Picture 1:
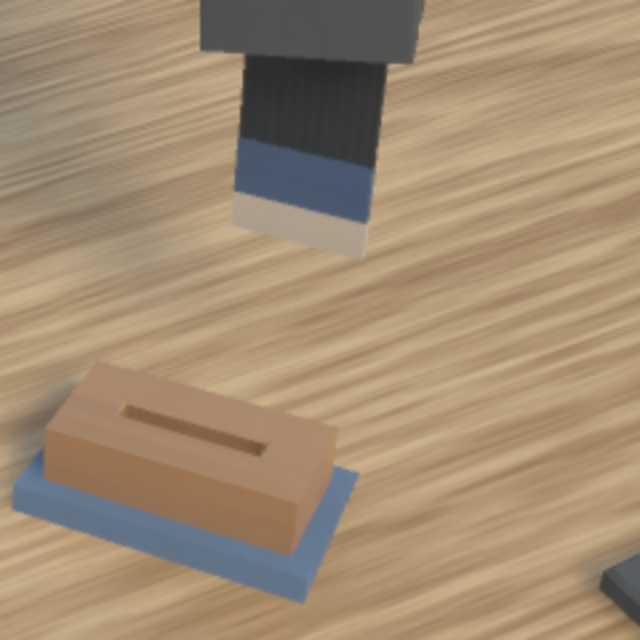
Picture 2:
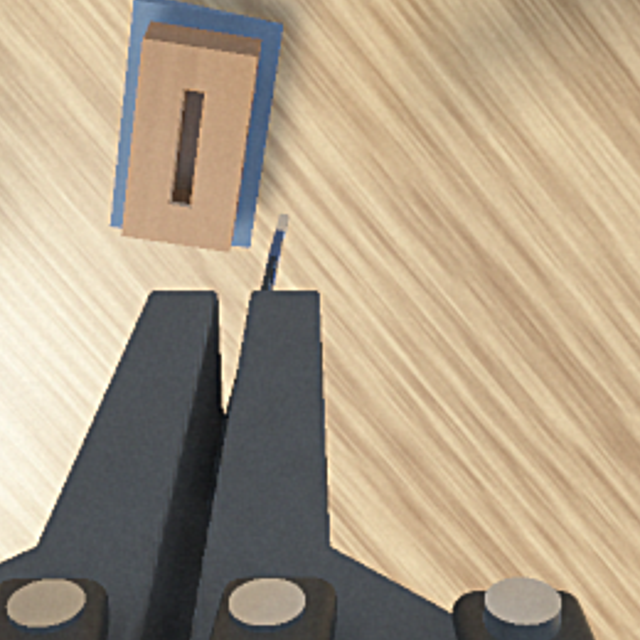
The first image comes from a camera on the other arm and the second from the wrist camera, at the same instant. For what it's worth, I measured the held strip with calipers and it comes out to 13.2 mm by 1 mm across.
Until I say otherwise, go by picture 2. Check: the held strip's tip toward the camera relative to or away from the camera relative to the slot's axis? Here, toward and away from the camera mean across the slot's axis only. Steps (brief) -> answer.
Picture 2: leading end at [274, 267], slot at [187, 149]
Picture 1: leading end at [297, 239], slot at [191, 427]
Let g be the gap along the axis, d the offset away from picture 2's camera, and s the offset to the right in picture 2
s ≈ 12.5 mm
In picture 2 it looks 9.5 mm out along the axis: 0.41 g + 0.91 d - 0.08 s = 9.5
In picture 1 it looks 19.1 mm out along the axis: 0.81 g - 0.22 d + 0.55 s = 19.1
Solving: g = 16.2 mm, d = 4.2 mm
So: Away
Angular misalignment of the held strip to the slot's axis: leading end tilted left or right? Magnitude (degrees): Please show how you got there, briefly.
Leading end at [274, 267]
30 mm back along its center line: [232, 418]
If it were straight, that would be at [250, 421]
The difference has a component of 18.7 px left
At about 11.09 px/mm, that's 18.7 / 11.09 = 1.7 mm
Its back end leans asin(1.7 / 30) = 3° that way, so its leading end points right
So: 3 degrees right
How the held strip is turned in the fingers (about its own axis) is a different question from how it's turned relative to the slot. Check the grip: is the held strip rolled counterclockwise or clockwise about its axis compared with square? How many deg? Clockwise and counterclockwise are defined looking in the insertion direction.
12 degrees clockwise
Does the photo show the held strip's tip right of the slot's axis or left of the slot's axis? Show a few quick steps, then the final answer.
Leading end at [274, 267], slot at [187, 149]
Gap along the axis ≈ 16.3 mm
Pushed straight in, it lands at [283, 204]
Its miss has a component of 106.0 px right
Scale that way ≈ 8.5 px/mm
Offset = 106.0 / 8.5 = 12.5 mm
So: Right
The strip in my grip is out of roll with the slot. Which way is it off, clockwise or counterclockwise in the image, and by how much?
Clockwise, by 2°.
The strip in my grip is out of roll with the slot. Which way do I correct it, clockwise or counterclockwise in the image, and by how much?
Counterclockwise, by 2°.
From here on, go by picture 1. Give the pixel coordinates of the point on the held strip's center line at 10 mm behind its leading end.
[306, 150]
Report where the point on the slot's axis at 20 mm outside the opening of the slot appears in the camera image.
[207, 251]
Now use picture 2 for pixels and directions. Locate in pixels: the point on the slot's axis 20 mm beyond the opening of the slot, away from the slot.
[163, 223]
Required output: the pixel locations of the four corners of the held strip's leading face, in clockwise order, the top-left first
[280, 213], [289, 215], [267, 320], [258, 318]
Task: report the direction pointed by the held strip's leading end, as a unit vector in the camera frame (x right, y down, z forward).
[0.06, -0.41, 0.91]
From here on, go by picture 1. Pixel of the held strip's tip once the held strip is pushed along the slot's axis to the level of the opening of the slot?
[281, 378]
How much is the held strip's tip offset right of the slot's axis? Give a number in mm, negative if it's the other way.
8.2
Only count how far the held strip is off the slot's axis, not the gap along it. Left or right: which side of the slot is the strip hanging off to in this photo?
right
